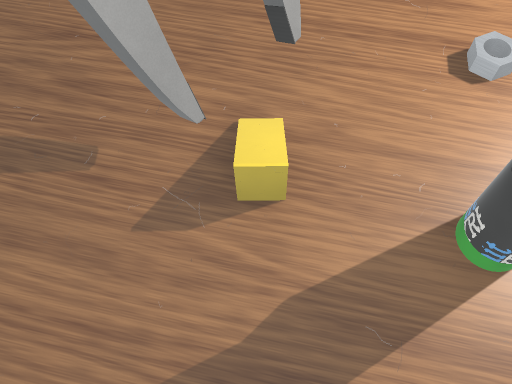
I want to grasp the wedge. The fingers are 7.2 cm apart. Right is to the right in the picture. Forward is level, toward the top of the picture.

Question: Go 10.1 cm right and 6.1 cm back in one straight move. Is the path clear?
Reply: Yes
